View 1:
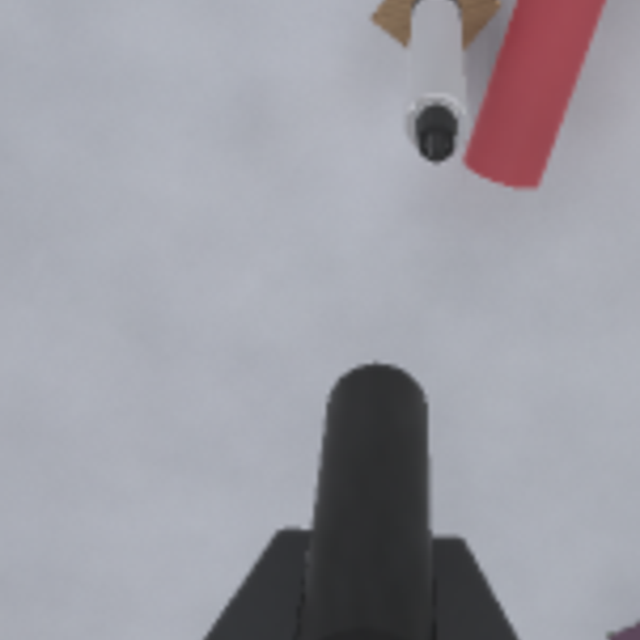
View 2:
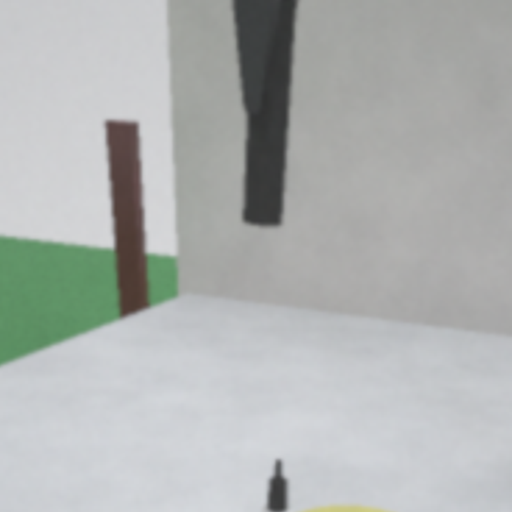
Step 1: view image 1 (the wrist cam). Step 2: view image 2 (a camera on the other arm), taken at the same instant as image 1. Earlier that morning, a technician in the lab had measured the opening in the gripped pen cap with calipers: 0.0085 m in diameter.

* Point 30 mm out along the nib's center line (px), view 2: (280, 367)
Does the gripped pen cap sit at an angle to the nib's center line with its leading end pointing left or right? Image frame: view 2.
Left
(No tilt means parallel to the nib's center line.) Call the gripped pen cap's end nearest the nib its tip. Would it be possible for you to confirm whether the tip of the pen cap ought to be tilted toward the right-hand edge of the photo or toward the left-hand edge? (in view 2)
It ought to be tilted toward the right-hand edge.
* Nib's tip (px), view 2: (278, 460)
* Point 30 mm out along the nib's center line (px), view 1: (436, 225)
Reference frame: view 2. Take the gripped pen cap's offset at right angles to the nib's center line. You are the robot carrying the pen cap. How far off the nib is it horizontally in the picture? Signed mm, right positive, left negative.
-6.1 mm
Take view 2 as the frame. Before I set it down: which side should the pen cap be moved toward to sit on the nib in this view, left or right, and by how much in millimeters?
Right, 6.1 millimeters
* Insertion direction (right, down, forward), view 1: [0.03, -0.37, 0.93]
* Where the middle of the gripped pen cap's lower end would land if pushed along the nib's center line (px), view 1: (393, 202)
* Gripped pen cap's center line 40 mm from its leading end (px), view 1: (367, 605)
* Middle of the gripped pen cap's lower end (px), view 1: (377, 408)
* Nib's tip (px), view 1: (436, 156)
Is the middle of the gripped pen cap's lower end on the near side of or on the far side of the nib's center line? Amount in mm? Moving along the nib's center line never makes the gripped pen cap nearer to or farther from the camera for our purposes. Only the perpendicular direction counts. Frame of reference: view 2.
Far side, 8.1 mm
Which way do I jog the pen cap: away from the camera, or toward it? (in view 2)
toward
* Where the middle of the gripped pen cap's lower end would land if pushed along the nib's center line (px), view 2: (259, 450)
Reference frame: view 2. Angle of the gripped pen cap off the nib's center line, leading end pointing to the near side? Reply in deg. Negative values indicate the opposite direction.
-2
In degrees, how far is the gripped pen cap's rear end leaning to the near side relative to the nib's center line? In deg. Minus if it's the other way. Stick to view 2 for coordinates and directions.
2
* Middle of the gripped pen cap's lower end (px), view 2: (262, 223)
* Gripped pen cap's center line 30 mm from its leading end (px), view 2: (268, 100)
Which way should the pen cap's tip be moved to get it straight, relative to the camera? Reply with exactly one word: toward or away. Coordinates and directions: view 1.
toward
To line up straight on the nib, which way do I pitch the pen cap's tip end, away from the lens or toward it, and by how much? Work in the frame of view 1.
Toward the lens, 3°
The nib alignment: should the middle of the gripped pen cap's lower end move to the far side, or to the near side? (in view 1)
Near side
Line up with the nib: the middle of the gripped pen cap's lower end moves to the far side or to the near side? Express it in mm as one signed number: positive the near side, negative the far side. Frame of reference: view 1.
7.8
